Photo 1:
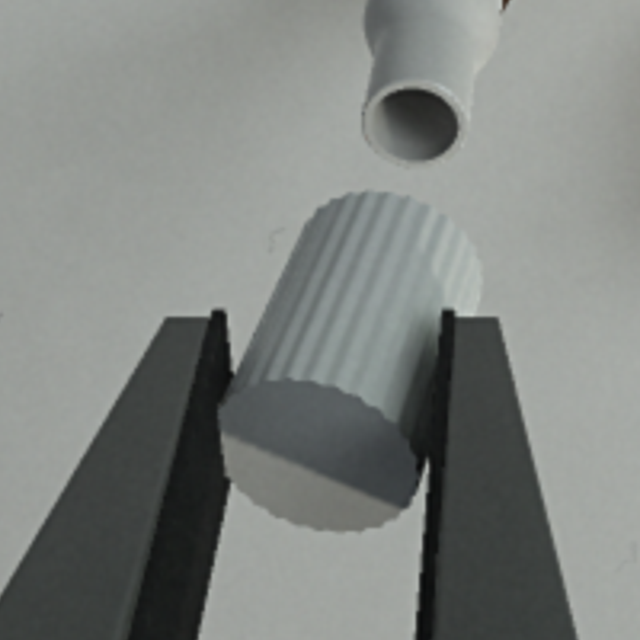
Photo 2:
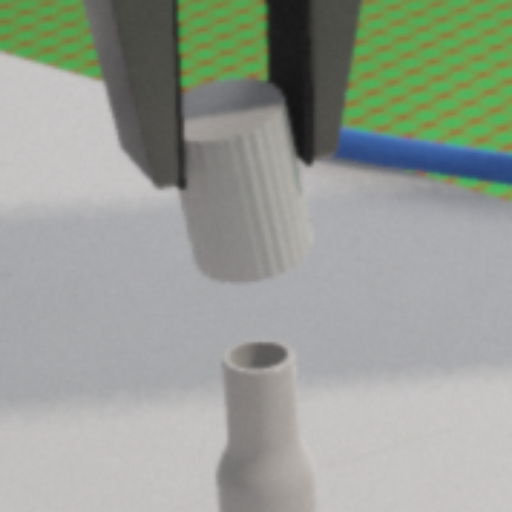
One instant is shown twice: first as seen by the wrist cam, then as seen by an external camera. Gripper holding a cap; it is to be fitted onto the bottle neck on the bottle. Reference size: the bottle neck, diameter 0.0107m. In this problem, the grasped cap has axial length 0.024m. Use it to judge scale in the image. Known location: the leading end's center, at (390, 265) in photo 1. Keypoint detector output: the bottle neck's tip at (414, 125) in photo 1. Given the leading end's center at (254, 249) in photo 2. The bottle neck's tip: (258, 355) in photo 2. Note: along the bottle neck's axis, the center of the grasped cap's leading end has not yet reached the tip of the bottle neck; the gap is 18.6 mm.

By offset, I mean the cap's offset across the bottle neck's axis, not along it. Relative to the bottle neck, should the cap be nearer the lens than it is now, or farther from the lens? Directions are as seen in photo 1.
Nearer
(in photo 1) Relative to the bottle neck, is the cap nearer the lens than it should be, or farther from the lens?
Farther
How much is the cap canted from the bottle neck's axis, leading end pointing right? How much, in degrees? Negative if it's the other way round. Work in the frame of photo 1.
+8
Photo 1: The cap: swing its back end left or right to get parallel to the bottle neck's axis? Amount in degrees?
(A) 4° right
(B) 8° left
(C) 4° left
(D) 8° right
D
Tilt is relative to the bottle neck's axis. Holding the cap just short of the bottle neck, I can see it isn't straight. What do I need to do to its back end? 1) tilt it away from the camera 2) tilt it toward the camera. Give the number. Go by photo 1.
2
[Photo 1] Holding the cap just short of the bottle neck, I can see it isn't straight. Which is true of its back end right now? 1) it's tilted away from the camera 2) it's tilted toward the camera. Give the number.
1
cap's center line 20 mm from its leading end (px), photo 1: (327, 426)
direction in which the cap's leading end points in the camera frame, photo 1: [0.19, -0.53, 0.83]
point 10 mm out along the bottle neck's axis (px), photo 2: (254, 294)
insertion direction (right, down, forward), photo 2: [0.03, 0.92, 0.39]
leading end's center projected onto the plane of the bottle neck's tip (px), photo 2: (261, 364)
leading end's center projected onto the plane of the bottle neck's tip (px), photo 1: (409, 150)
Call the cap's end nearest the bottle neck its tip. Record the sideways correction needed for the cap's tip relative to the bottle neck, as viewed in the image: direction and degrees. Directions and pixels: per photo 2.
Left, 8°
